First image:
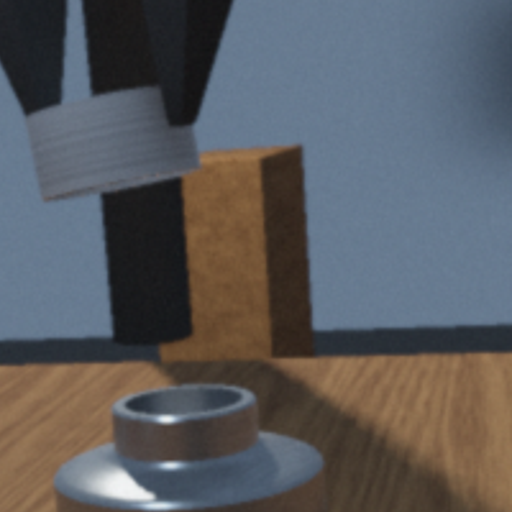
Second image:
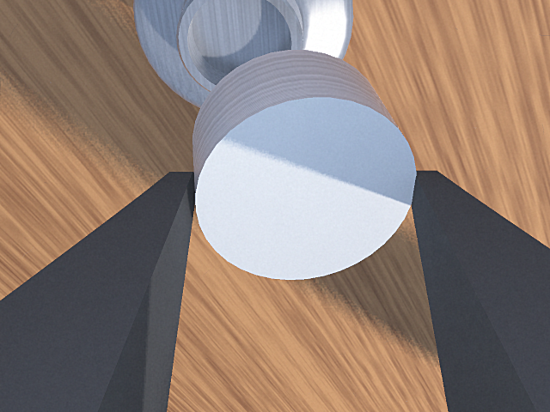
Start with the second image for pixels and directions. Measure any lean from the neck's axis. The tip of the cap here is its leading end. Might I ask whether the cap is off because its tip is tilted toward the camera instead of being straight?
No
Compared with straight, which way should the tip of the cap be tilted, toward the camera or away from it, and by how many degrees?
Toward the camera, 2°
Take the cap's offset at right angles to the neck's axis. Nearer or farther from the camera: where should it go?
farther
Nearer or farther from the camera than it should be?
nearer
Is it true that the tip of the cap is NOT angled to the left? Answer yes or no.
no
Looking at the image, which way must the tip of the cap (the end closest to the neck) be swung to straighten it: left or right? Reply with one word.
right
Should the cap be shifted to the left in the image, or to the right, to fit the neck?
It should be shifted to the left.
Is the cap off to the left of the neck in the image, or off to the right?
It's off to the right.
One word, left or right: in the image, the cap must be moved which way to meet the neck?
left
